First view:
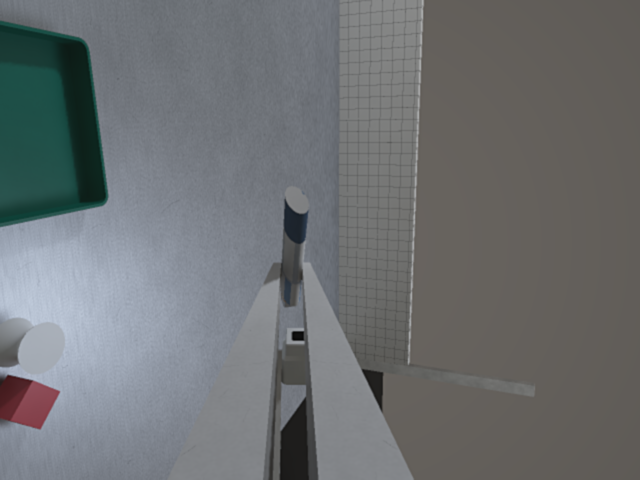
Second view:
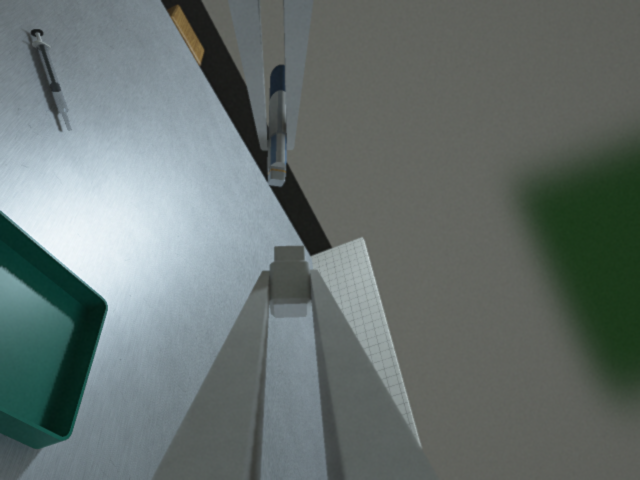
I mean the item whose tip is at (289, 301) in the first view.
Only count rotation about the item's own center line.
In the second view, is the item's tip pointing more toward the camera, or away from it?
Toward
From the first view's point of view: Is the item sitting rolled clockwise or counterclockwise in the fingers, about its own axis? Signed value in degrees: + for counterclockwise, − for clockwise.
15
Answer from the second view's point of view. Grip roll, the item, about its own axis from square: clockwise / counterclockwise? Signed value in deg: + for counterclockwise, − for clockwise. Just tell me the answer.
-15
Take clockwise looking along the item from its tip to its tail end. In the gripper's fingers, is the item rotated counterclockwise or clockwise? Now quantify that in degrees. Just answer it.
Clockwise, 15°
